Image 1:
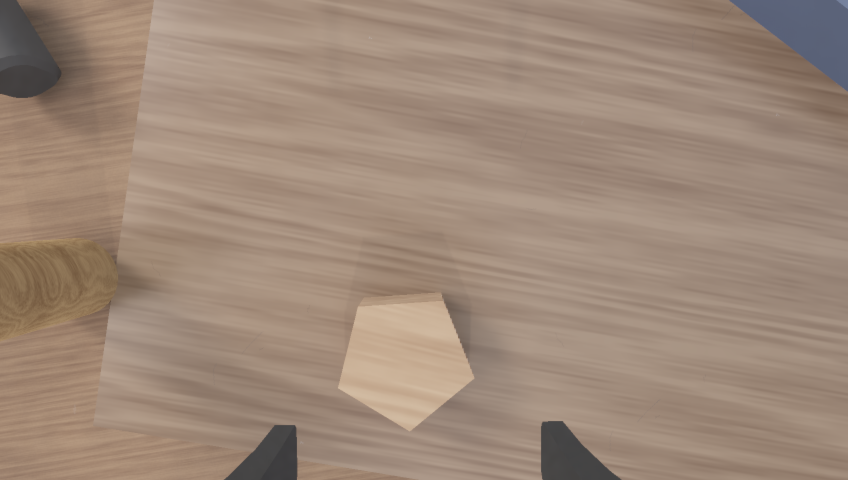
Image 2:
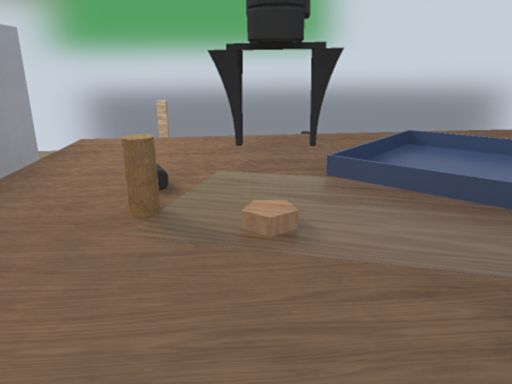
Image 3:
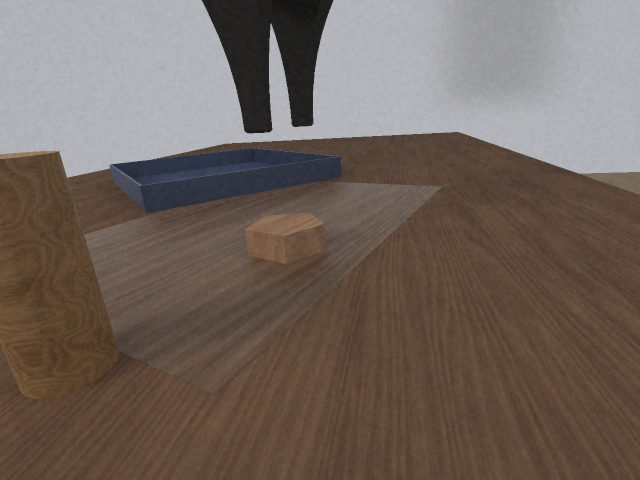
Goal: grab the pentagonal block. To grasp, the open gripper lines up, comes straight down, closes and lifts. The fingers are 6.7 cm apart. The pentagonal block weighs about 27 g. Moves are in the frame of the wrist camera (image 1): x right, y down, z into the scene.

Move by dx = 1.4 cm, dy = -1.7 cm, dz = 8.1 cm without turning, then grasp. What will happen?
A finger hits the pentagonal block on the way in.

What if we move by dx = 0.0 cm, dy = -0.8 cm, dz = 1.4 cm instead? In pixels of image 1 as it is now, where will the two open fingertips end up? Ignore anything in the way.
[309, 402] and [529, 399]

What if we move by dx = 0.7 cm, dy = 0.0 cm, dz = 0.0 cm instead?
[322, 451] and [566, 447]

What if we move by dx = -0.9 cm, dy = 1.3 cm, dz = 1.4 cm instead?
[280, 471] and [499, 467]

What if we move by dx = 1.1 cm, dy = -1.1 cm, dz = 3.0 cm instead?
[353, 378] and [549, 375]

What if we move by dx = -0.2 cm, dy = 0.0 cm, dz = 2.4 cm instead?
[311, 416] and [515, 413]

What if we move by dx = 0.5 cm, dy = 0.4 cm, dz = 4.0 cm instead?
[343, 410] and [527, 407]

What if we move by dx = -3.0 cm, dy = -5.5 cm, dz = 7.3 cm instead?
[276, 245] and [430, 244]
